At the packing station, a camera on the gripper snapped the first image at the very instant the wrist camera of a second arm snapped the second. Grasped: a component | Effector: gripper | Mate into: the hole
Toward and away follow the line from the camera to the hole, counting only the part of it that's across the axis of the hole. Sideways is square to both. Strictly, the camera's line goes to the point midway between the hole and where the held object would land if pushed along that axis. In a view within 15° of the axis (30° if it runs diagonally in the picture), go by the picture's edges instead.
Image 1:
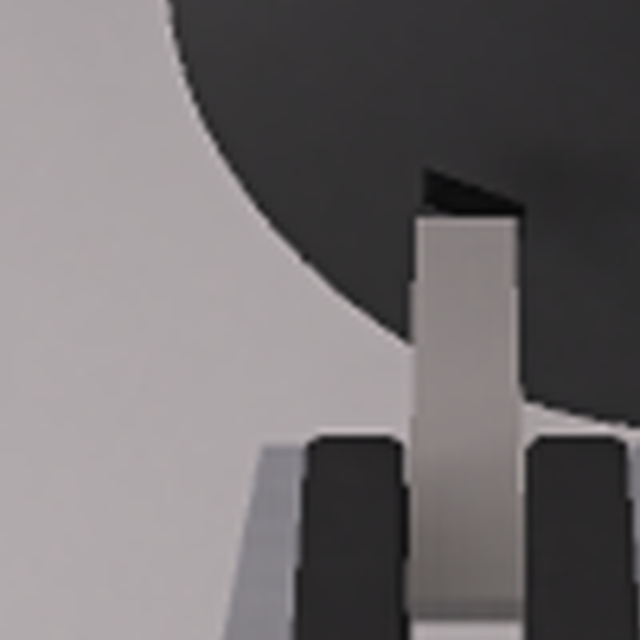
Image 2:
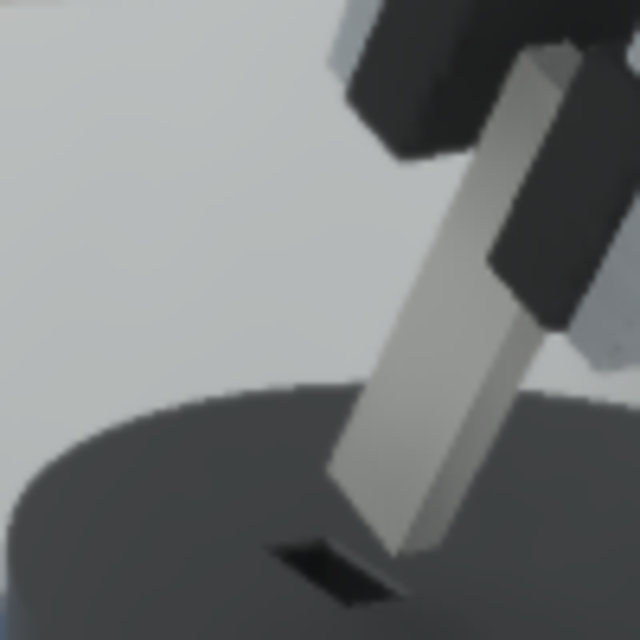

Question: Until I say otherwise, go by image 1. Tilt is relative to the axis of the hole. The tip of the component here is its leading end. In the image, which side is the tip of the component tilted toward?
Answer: Left
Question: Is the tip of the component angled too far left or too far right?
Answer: Too far left
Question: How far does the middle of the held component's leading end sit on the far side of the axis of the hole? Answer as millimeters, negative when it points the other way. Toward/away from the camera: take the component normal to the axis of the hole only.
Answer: -2.7
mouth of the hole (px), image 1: (472,208)
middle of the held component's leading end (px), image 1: (465,231)
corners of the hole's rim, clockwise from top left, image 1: (427,171), (523,207), (517,244), (424,209)
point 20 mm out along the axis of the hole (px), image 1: (379,351)
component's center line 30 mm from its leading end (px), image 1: (466,507)
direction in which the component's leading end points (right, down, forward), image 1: [0.00, -0.82, 0.57]
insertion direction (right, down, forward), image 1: [0.42, -0.72, 0.55]
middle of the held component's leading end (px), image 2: (382,507)
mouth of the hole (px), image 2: (337,571)
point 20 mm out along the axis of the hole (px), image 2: (364,314)
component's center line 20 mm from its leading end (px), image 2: (479,308)
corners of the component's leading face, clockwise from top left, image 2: (326,469), (370,458), (438,545), (394,557)
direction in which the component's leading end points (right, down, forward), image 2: [-0.22, 0.73, 0.64]
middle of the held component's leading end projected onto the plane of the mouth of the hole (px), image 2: (374,573)
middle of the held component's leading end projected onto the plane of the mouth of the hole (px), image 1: (488,195)
